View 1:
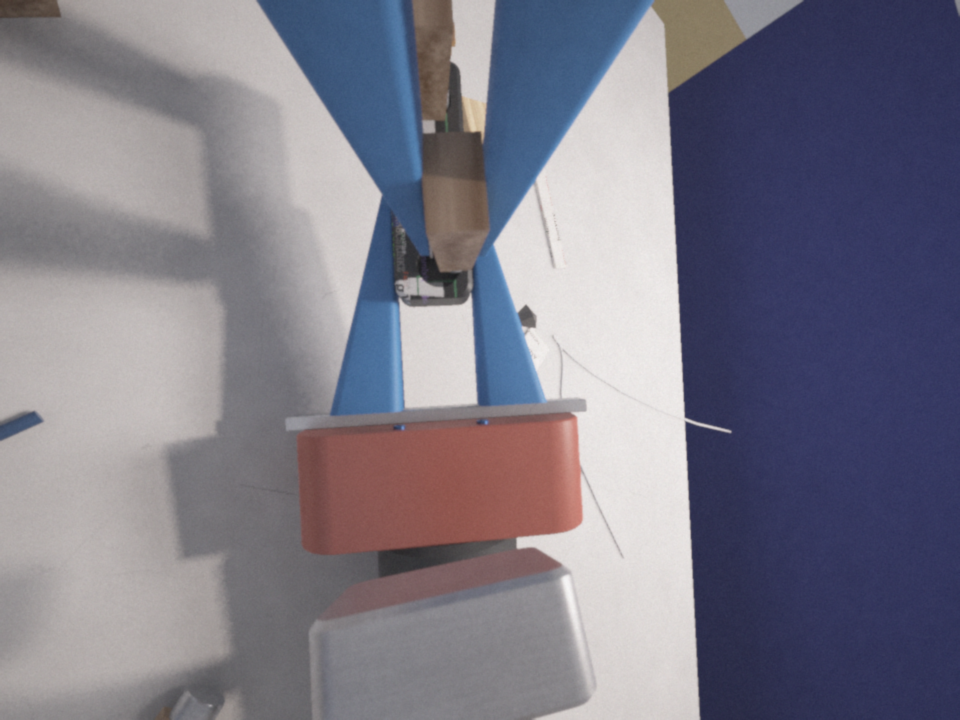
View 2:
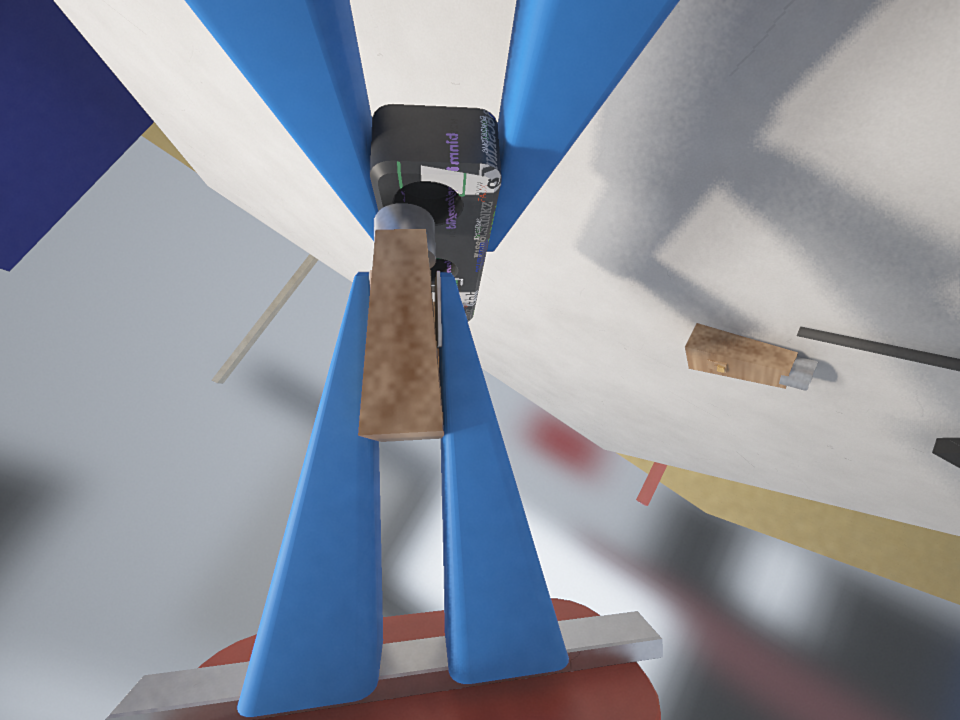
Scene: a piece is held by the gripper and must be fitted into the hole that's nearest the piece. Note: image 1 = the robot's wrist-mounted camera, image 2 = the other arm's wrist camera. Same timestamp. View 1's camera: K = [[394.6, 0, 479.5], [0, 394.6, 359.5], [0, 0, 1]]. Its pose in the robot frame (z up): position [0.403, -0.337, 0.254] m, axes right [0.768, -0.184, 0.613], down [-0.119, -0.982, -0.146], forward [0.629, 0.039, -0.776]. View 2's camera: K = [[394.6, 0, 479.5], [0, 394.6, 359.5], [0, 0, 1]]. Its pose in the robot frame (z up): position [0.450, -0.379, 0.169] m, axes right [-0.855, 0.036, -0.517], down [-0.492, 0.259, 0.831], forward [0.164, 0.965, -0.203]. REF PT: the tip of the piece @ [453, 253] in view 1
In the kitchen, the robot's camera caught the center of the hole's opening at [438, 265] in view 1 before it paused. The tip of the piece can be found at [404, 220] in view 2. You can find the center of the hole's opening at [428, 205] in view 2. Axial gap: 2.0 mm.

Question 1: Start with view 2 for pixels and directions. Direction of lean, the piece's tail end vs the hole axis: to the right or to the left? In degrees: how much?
right, 1.1°

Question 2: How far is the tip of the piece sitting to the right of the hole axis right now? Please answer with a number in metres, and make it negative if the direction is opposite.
-0.0064

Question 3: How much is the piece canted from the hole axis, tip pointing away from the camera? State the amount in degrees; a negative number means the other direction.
-0.8

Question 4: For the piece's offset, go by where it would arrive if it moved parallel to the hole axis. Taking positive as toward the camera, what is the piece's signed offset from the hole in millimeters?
-4.6 mm

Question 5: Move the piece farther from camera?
No
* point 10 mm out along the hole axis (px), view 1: [438, 258]
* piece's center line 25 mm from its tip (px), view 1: [454, 230]
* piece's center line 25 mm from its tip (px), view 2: [406, 305]
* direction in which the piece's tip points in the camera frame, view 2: [-0.06, -0.97, 0.24]
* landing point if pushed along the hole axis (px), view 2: [404, 214]
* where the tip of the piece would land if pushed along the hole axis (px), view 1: [453, 255]

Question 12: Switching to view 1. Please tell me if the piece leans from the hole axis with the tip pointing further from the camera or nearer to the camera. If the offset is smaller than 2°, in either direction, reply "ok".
ok
